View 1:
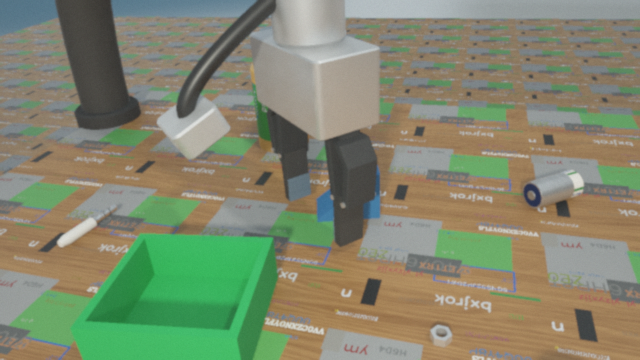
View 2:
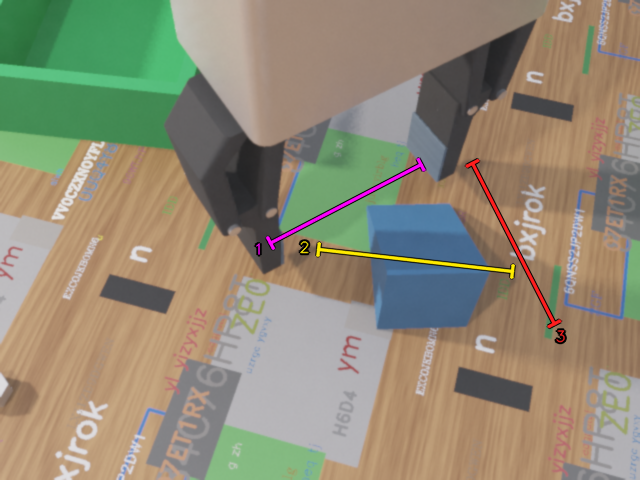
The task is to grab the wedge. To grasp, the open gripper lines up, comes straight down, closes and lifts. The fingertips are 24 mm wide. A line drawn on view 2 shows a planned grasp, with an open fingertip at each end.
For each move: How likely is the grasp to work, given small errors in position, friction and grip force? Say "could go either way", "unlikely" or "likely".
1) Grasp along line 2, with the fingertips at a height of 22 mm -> likely
